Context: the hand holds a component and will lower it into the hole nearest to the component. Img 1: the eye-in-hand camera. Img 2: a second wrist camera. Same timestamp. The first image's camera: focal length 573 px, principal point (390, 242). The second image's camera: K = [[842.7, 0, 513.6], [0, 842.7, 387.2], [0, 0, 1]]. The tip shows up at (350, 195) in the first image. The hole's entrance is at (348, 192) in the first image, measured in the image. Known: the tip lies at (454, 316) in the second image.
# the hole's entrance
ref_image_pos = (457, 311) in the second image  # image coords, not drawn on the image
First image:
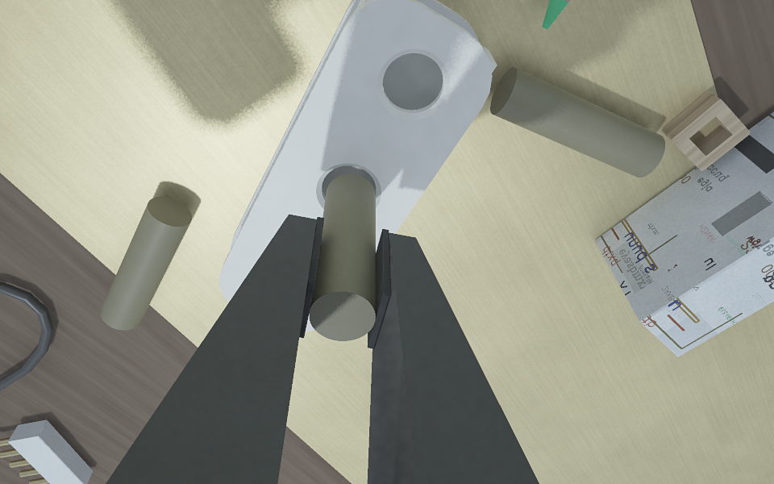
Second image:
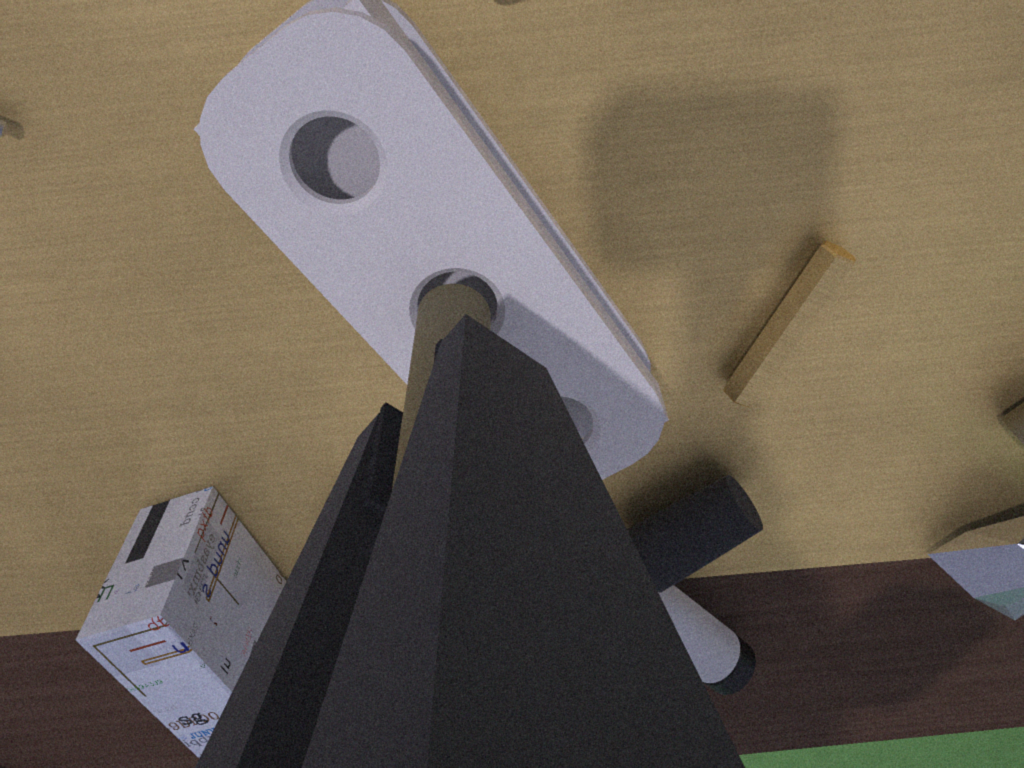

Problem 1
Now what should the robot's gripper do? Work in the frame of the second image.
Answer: It's lined up and straight, so slide it straight in.
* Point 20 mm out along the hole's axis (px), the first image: (346, 228)
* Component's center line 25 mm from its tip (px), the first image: (347, 243)
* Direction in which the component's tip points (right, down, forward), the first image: [-0.02, -0.57, 0.82]
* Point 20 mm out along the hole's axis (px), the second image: (453, 364)
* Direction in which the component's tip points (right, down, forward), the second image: [-0.02, -0.57, 0.82]
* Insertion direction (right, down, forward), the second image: [-0.02, -0.57, 0.82]
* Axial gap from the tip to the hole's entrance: 1.2 mm
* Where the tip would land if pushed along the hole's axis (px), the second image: (454, 313)
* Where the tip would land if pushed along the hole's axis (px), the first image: (350, 193)
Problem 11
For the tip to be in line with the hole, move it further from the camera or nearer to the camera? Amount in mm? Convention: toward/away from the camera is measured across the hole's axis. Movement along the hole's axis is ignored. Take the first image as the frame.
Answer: 0.3 mm nearer
